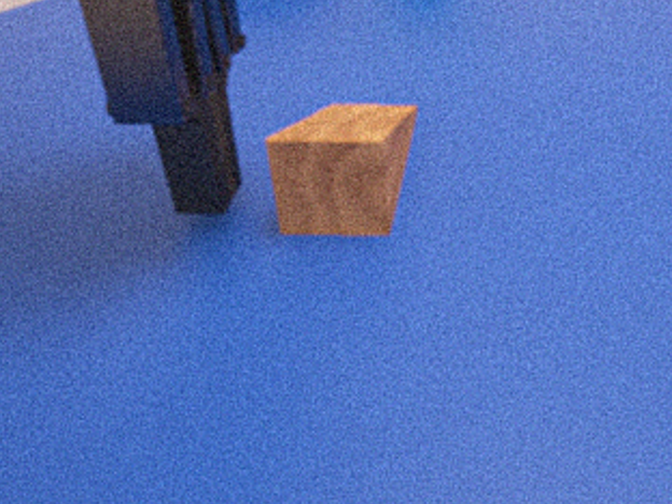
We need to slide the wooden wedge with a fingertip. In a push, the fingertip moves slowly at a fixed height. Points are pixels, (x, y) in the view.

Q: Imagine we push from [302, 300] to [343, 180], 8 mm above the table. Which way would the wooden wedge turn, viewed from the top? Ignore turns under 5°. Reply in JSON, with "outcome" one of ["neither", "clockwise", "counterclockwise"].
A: {"outcome": "neither"}
